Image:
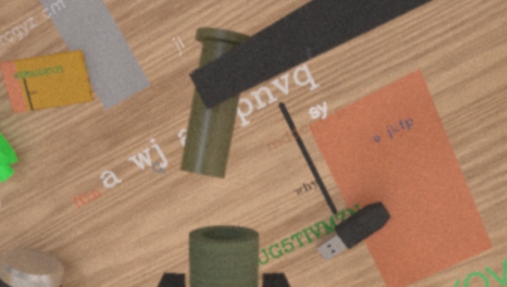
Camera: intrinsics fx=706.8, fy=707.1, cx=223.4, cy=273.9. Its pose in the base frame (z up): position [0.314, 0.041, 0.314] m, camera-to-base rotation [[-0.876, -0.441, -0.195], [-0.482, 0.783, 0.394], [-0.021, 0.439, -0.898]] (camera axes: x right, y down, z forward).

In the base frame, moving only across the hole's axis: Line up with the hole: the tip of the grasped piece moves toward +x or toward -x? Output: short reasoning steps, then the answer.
Move to the right ≈ 5.0 mm, along [-0.88, -0.48, -0.04]
Move further from the camera ≈ 0.1 mm, along [-0.03, 0.14, -0.99]
x: 5.0 × -0.88 + 0.1 × -0.03 = -4.4 mm
Answer: -x

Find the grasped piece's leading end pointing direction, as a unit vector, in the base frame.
[-0.29, 0.91, 0.30]

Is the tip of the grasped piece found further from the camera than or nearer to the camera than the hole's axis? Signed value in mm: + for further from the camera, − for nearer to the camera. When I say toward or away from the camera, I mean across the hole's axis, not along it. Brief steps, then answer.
Leading end at [202, 174], hole at [223, 233]
Gap along the axis ≈ 14.2 mm
Pushed straight in, it lands at [202, 234]
Its miss has a component of 0.1 px nearer to the camera
Scale that way ≈ 1.1 px/mm
Offset = 0.1 / 1.1 = 0.1 mm
Answer: -0.1

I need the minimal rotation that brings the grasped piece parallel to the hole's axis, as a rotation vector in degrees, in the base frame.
[-8, -6, 11]

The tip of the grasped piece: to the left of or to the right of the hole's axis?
Left

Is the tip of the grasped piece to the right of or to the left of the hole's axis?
Left

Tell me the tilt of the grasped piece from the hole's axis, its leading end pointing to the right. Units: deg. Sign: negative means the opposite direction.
-11

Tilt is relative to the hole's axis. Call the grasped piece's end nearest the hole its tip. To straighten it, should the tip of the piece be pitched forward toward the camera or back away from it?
The tip should be pitched back away from the camera.

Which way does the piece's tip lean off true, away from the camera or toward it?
Toward
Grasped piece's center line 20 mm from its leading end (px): [218, 86]
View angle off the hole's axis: 75 degrees
